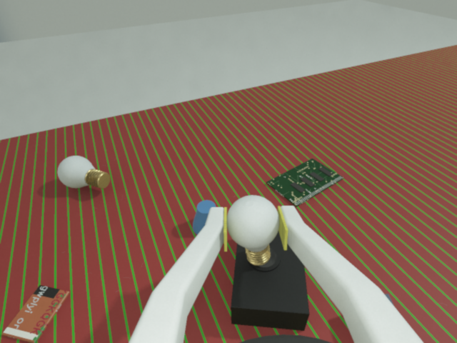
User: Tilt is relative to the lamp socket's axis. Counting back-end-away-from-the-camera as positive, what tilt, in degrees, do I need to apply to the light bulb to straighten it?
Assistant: 2 degrees
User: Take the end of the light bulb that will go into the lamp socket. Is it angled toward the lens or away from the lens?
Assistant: Away from the lens
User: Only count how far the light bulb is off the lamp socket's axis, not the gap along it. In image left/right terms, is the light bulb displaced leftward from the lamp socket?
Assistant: Yes
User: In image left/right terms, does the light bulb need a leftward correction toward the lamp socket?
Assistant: No
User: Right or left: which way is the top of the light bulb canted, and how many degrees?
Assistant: Left, 8 degrees
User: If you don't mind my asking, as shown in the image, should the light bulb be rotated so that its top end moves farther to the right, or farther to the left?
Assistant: Its top end should move 8° farther to the right.
